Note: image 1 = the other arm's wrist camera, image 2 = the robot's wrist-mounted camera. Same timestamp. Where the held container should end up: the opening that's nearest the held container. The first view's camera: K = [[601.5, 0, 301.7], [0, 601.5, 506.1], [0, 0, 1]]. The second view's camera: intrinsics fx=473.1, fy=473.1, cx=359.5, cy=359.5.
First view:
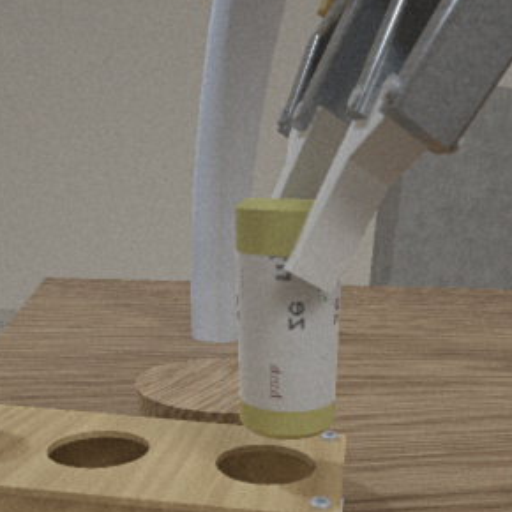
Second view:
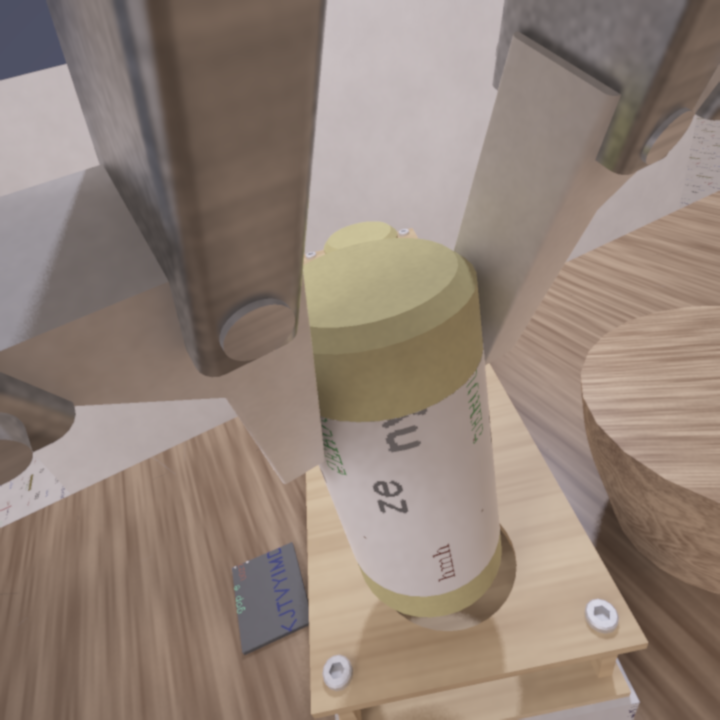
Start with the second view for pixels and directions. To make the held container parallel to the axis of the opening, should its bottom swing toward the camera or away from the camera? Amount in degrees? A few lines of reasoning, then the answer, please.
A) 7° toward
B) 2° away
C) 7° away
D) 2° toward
If it were straight, the held container would be seen about 31° from end-on
It's seen about 33° from end-on
Its top leans 33 - 31 = 2° away from the camera, so its bottom points toward the camera
=> B
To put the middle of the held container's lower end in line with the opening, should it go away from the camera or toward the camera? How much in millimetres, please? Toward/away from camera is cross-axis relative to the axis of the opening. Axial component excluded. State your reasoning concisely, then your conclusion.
The second view: bottom at [429, 550], opening at [443, 557]
The first view: bottom at [287, 425], opening at [265, 463]
Let g be the gap along the axis, d the offset away from the second view's camera, and s the offset to the right in the second view
s ≈ -2.6 mm
In the second view it looks 1.5 mm out along the axis: 0.5 g + 0.86 d + 0.02 s = 1.5
In the first view it looks 11.3 mm out along the axis: 0.92 g + 0.07 d + 0.4 s = 11.3
Solving: g = 13.9 mm, d = -6.3 mm
=> away, 6.3 mm
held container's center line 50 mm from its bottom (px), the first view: [289, 236]
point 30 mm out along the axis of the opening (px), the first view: [269, 365]
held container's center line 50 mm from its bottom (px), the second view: [376, 332]
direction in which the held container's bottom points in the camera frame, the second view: [0.22, 0.80, 0.56]
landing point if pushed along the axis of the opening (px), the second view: [437, 587]
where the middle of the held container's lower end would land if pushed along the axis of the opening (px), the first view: [284, 469]
